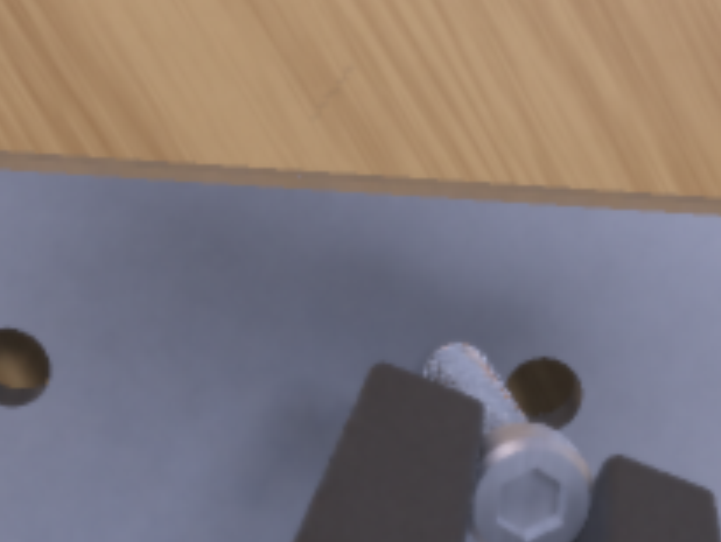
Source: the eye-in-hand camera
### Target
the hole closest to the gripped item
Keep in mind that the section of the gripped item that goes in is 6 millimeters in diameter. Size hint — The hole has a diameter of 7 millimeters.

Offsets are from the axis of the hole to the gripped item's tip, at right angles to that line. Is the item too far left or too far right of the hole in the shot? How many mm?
Left, 7 mm

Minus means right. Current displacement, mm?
7 mm

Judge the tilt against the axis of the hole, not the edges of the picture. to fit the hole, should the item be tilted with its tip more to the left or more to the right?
right

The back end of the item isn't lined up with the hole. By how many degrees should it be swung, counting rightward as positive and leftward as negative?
-5.7°

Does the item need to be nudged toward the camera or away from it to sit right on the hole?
Away from it
